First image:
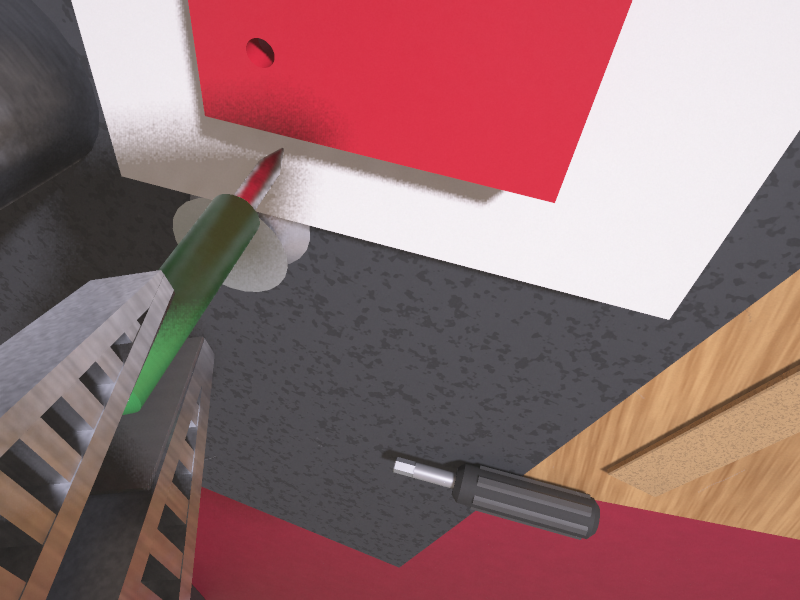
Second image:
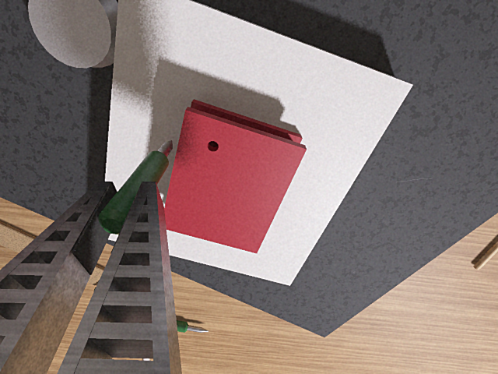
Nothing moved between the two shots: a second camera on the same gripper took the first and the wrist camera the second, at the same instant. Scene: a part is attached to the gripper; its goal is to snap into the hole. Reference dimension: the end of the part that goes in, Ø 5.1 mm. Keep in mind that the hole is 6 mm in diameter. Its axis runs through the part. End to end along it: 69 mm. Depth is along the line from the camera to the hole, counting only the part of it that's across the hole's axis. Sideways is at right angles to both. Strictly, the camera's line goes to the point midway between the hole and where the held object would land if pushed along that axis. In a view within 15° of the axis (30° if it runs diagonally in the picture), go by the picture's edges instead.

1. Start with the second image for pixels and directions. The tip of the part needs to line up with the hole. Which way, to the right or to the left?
right
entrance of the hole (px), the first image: (260, 53)
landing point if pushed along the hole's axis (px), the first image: (282, 148)
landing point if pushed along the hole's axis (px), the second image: (171, 140)
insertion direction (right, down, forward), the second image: [0.03, -0.51, 0.86]
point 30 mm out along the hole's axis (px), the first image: (185, 132)
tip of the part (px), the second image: (171, 140)
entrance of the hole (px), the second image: (212, 146)
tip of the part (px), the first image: (282, 149)
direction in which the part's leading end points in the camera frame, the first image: [0.25, -0.70, 0.66]
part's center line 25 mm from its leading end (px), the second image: (156, 162)
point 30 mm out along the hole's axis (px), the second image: (203, 174)
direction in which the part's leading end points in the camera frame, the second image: [0.04, -0.51, 0.86]
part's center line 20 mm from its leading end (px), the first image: (244, 203)
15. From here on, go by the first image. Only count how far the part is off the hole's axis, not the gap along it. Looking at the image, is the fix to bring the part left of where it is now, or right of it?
The fix is to bring it left.
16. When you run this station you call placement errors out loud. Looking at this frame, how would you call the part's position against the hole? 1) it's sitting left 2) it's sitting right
2
